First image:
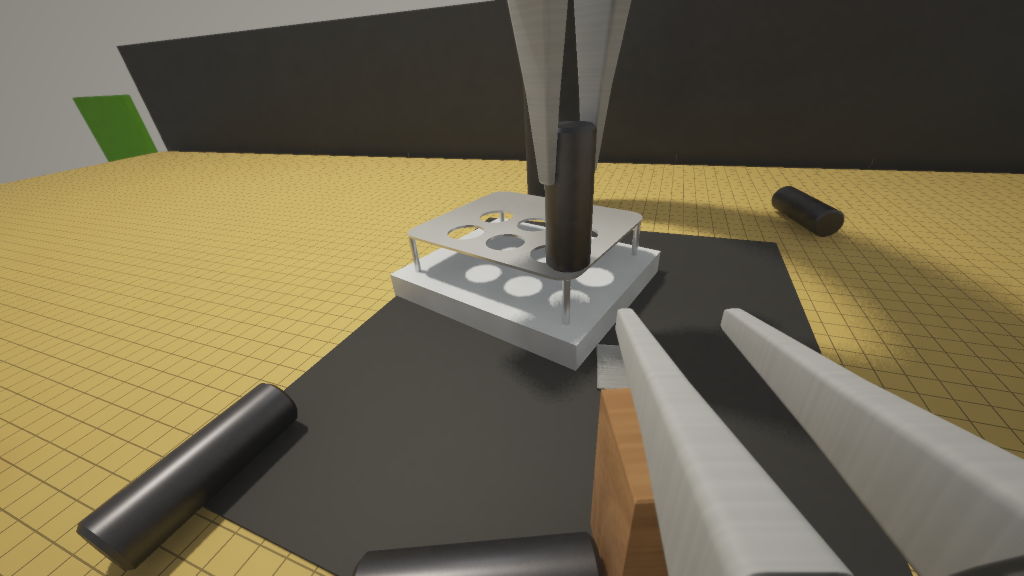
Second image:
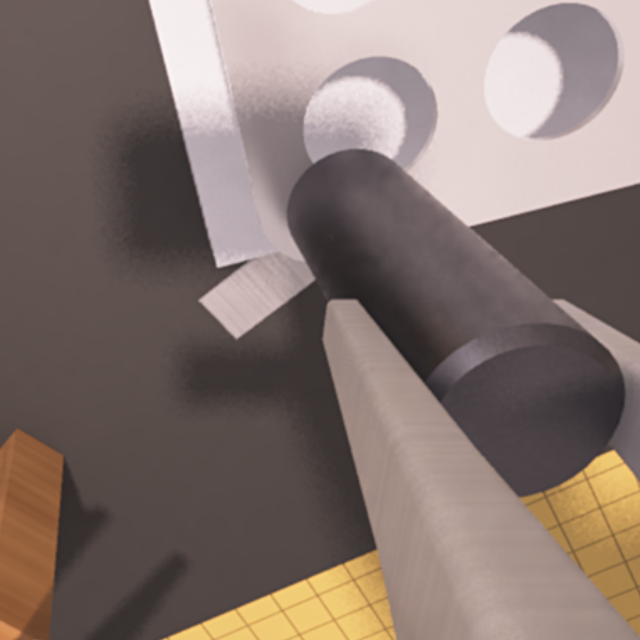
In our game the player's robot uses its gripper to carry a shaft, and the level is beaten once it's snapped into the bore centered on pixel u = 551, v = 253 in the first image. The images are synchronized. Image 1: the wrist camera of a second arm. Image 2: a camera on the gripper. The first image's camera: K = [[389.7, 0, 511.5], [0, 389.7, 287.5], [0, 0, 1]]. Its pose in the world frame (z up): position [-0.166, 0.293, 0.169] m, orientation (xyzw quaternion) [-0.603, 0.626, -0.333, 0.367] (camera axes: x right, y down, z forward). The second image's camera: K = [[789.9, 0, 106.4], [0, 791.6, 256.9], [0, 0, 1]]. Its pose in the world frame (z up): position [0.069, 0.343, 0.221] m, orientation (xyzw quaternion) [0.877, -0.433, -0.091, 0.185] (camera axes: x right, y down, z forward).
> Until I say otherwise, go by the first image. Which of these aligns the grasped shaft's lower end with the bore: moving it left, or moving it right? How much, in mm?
10.9 mm left

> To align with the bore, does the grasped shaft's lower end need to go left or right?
Left
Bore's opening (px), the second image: (370, 124)
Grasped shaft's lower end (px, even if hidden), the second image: (346, 206)
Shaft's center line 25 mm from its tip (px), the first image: (568, 226)
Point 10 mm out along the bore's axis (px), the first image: (551, 239)
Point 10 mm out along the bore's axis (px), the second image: (385, 136)
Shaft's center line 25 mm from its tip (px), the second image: (382, 250)
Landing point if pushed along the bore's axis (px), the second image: (346, 206)

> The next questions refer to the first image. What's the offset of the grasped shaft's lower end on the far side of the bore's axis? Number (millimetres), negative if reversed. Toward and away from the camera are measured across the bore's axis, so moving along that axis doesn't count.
-15.4

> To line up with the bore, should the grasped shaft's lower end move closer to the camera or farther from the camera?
Farther
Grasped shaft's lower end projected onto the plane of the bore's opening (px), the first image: (567, 263)
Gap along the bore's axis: 0.1 mm
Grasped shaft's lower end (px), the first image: (567, 263)
